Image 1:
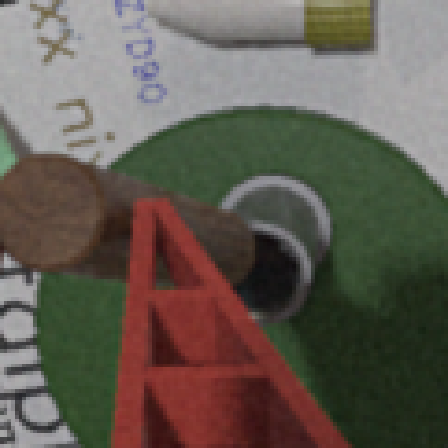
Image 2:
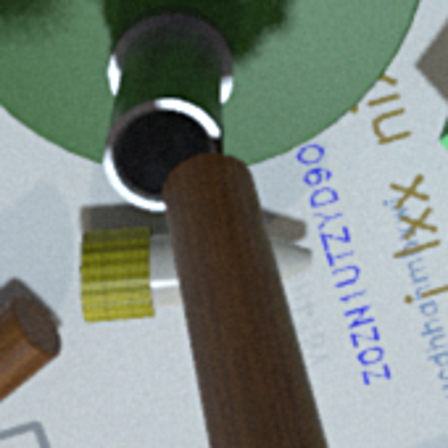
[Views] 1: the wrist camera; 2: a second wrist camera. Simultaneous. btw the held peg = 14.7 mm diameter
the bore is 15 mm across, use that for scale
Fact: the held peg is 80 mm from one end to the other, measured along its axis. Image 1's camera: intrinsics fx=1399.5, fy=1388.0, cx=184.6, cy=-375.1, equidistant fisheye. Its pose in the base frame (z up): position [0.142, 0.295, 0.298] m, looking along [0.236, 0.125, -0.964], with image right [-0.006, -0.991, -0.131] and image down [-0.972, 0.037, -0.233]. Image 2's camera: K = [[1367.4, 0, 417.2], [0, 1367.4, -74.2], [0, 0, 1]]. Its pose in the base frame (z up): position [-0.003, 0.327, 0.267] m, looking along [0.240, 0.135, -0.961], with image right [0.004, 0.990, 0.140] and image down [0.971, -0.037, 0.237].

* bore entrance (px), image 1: [256, 275]
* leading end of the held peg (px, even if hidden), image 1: [214, 249]
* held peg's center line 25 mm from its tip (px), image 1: [174, 241]
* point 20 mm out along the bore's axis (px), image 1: [245, 302]
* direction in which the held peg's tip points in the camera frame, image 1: [0.27, 0.47, 0.84]
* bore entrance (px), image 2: [164, 155]
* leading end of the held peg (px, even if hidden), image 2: [208, 186]
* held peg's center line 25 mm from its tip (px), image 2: [233, 295]
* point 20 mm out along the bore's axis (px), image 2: [158, 209]
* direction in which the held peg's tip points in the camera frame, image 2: [-0.28, -0.47, 0.84]
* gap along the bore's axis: 2 mm
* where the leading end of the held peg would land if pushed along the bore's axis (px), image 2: [208, 181]
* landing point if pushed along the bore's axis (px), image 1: [216, 247]

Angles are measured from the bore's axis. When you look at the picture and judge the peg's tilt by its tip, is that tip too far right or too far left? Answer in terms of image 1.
The tip is too far right.

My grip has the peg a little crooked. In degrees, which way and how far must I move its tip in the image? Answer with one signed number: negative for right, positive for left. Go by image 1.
8°

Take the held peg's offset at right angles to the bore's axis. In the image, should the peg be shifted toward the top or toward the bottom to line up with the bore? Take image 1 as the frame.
Toward the bottom

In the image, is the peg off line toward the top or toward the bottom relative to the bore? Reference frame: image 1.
Toward the top

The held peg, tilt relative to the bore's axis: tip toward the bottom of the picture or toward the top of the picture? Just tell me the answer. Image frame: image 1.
down

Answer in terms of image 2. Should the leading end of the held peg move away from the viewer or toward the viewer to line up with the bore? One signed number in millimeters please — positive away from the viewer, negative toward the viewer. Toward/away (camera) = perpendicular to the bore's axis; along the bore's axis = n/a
-4

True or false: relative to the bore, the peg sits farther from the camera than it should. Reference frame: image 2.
True
